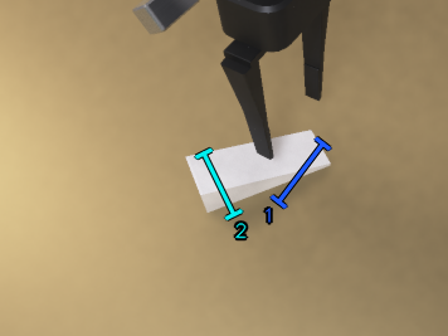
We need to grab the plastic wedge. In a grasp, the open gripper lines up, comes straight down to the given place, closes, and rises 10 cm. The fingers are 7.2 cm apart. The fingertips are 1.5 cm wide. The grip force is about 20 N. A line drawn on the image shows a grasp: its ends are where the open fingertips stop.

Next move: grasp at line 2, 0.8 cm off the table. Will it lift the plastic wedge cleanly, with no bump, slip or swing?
Yes
